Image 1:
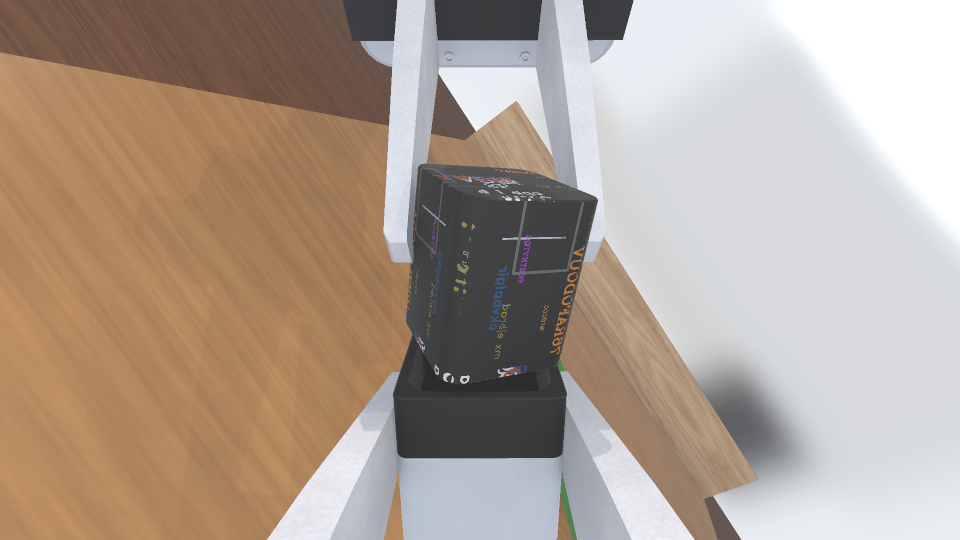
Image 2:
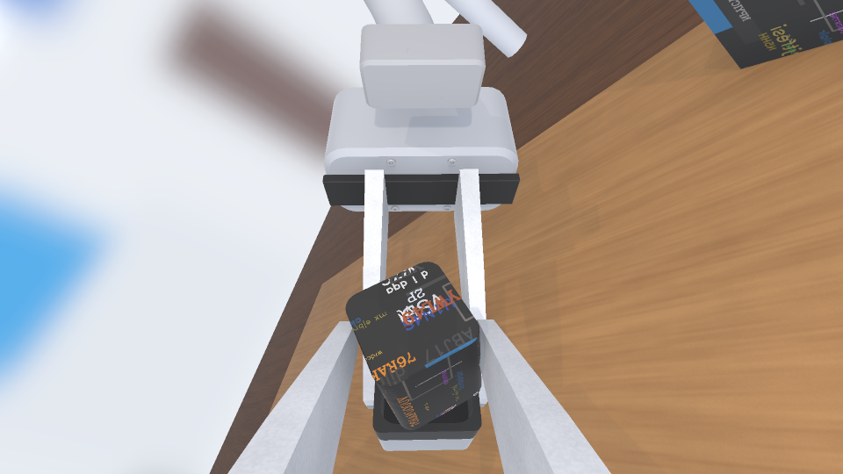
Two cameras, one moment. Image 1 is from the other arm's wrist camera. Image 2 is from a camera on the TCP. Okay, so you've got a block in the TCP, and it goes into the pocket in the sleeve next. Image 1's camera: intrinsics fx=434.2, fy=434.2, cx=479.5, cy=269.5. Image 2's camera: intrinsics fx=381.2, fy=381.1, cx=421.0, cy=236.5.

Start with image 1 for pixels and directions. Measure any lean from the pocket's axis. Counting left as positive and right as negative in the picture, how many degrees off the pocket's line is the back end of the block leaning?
-8°

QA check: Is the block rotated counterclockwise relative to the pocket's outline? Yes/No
Yes

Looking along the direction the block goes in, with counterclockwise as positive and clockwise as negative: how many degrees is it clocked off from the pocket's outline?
26°

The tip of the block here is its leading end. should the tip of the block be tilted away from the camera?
no

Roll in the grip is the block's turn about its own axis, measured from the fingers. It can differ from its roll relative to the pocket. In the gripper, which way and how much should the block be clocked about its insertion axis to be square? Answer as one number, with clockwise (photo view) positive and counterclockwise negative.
25°

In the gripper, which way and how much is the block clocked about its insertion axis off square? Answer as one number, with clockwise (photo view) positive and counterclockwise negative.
-25°
